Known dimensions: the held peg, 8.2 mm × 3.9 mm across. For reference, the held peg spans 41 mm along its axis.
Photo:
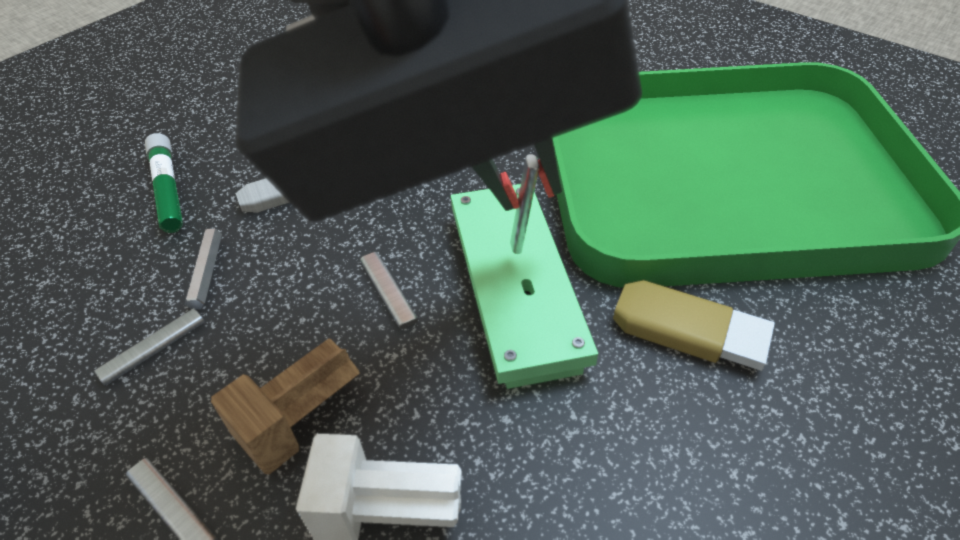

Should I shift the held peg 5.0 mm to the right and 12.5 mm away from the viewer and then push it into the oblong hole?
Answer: Not yet. That move goes the wrong way. Swing the held peg's back end 7° to the left, pivoting on its tip. Turn it 4° anticlockwise, as seen from its back end. Move the held peg 5.0 mm to the right and 12.5 mm toward the viewer. Then guide it straight in.

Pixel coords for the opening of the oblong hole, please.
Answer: [527, 287]

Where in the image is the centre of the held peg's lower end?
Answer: [515, 247]

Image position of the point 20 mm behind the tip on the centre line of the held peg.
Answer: [523, 207]

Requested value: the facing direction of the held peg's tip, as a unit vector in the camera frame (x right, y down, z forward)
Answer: [-0.10, 0.68, 0.72]

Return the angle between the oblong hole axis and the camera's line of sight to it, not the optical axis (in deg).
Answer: 41

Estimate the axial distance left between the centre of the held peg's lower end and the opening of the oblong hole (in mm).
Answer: 8.6

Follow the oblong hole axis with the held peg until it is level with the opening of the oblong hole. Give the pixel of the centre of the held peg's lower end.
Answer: [515, 262]

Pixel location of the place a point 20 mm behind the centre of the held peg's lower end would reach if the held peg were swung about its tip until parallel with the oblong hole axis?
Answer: [516, 208]

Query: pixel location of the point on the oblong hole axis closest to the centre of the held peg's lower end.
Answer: [528, 272]
